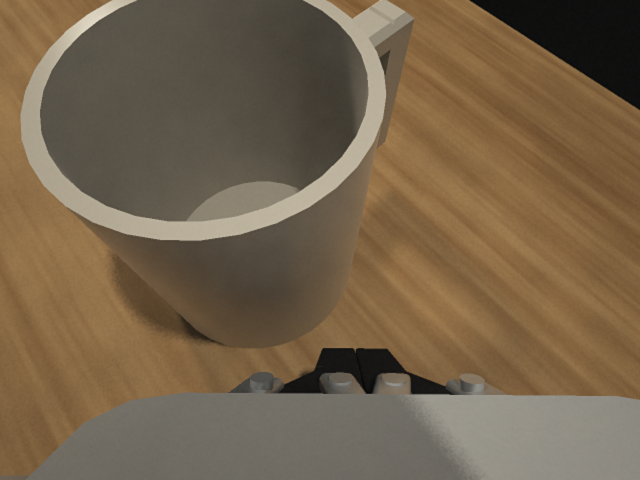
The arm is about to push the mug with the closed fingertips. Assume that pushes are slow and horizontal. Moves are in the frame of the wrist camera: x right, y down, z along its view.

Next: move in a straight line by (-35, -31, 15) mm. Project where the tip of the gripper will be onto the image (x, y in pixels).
(227, 260)

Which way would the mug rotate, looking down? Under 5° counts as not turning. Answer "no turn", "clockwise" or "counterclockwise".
clockwise
